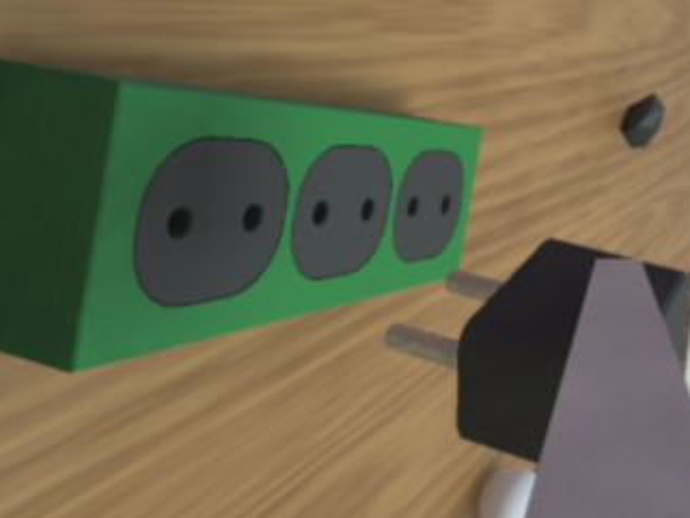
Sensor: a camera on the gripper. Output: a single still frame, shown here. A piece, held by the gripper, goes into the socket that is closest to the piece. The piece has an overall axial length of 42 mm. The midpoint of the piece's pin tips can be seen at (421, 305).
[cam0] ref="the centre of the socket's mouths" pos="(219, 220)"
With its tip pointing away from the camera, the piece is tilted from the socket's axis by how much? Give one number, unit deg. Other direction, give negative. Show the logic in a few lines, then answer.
Tip at (421, 305)
20 mm back along its center line: (527, 336)
If it were straight, that would be at (528, 331)
The difference has a component of 0.2 px toward the camera
At about 1.97 px/mm, that's 0.2 / 1.97 = 0.1 mm
Its tail end leans asin(0.1 / 20) = 0° that way
Answer: 0
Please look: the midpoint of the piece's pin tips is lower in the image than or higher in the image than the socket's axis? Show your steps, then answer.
Tip at (421, 305), socket at (219, 220)
Gap along the axis ≈ 44.0 mm
Pushed straight in, it lands at (212, 254)
Its miss has a component of 35.5 px down in the image
Scale that way ≈ 5.52 px/mm
Offset = 35.5 / 5.52 = 6.4 mm
Answer: Lower
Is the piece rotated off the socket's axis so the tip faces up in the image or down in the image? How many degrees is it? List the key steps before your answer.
Tip at (421, 305)
20 mm back along its center line: (527, 336)
If it were straight, that would be at (528, 331)
The difference has a component of 4.9 px down in the image
At about 6.23 px/mm, that's 4.9 / 6.23 = 0.8 mm
Its tail end leans asin(0.8 / 20) = 2° that way, so its tip points up in the image
Answer: 2 degrees up
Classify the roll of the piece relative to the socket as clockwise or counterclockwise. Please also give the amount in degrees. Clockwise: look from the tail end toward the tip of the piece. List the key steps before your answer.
Across its tip, its midline runs from (421, 295) to (421, 315)
Matched to the socket, that would run from (424, 293) to (419, 317)
So it's rolled about 22° counterclockwise
Answer: 22 degrees counterclockwise
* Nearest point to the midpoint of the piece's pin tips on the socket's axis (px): (428, 268)
